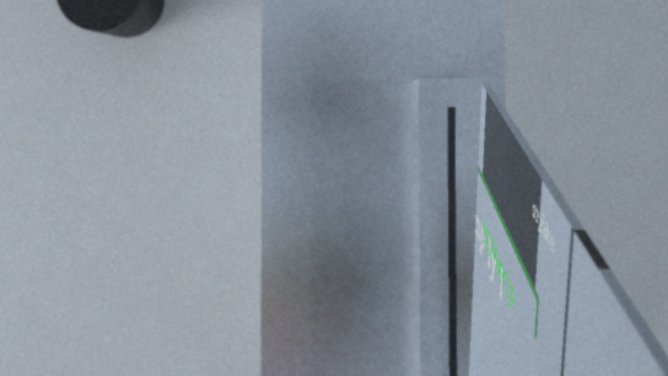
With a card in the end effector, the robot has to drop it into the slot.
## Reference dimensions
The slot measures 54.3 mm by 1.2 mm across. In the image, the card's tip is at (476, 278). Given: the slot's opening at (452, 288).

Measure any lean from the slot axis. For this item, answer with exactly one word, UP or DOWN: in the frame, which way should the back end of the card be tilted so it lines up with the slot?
UP
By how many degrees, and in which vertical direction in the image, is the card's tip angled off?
16.1° up
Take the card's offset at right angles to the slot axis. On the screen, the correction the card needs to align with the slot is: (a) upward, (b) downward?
(b) downward
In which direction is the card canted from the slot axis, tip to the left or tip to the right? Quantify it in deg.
0.3° right
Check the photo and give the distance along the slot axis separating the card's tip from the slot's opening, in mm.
14.7
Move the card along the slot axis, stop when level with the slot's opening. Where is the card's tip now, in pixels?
(458, 256)
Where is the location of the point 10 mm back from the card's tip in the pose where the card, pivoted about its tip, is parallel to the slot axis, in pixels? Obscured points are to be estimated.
(491, 297)
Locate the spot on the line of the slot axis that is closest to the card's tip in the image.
(469, 315)
